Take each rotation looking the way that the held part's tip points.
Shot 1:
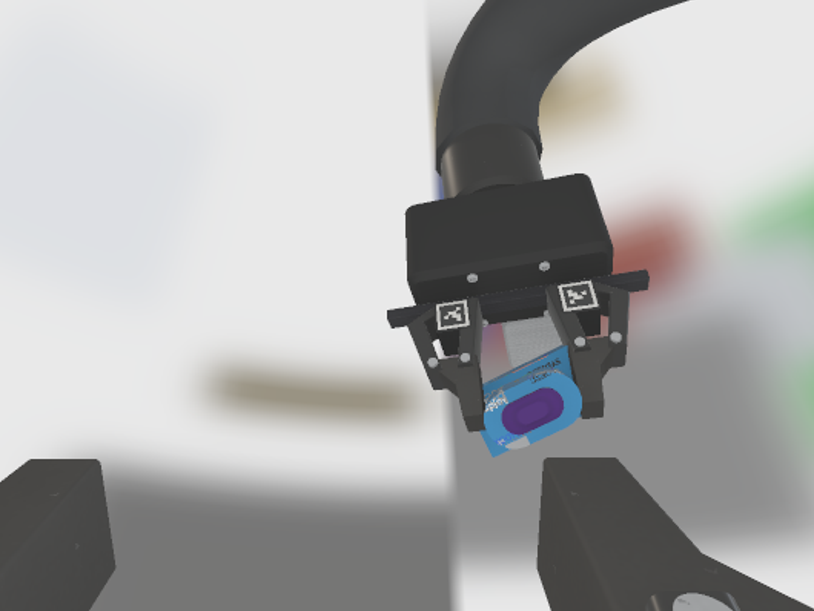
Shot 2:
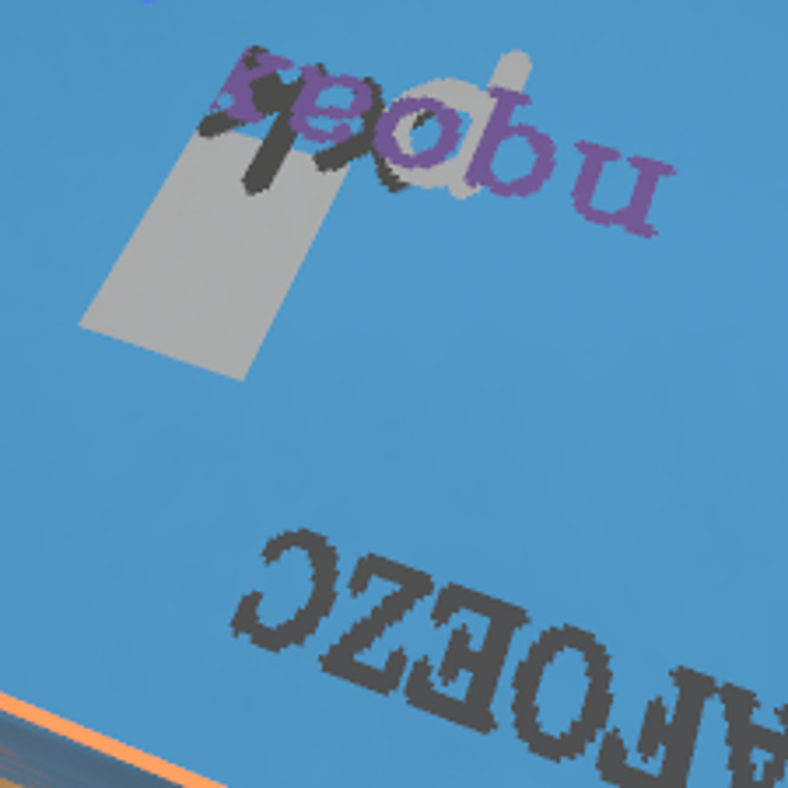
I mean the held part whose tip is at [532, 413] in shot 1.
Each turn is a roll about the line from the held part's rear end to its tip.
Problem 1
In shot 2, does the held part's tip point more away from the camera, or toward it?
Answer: Away
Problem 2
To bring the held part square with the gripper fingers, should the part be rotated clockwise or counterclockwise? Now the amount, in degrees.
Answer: 19° counterclockwise
